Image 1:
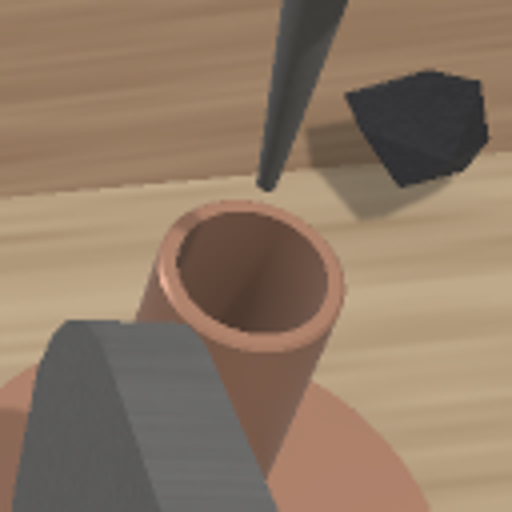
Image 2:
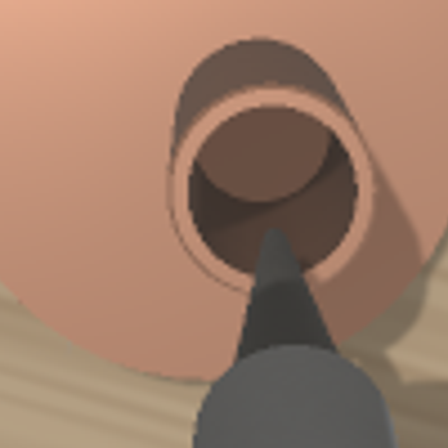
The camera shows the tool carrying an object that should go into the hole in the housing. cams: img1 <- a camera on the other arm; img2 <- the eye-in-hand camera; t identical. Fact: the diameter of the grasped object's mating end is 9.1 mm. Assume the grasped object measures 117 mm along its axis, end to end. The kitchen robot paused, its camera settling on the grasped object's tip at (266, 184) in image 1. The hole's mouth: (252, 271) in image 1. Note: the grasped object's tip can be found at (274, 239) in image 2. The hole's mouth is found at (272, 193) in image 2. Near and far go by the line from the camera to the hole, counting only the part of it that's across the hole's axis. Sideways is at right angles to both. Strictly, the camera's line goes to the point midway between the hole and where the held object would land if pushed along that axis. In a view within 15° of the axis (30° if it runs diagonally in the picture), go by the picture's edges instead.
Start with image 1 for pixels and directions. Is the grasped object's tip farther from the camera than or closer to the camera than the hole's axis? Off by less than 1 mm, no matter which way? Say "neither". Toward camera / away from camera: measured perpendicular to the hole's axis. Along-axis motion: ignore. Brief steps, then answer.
Tip at (266, 184), hole at (252, 271)
Gap along the axis ≈ 10.3 mm
Pushed straight in, it lands at (240, 253)
Its miss has a component of 13.0 px farther from the camera
Scale that way ≈ 8.54 px/mm
Offset = 13.0 / 8.54 = 1.5 mm
Answer: farther

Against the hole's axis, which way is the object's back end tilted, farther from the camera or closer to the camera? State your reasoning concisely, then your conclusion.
If it were straight, the object would be seen about 41° from end-on
It's seen about 45° from end-on
Its back end leans 45 - 41 = 4° farther from the camera, so its tip points closer to the camera
Answer: farther

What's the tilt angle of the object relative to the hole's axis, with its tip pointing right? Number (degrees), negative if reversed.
+4
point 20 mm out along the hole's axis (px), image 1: (306, 134)
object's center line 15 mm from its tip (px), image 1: (298, 62)
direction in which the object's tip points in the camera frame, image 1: [-0.03, 0.67, 0.74]
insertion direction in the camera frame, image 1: [-0.07, 0.59, 0.80]
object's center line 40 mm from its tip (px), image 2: (290, 401)
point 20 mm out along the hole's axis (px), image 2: (279, 228)
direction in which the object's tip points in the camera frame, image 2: [-0.04, -0.44, 0.90]
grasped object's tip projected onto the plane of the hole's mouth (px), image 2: (271, 220)
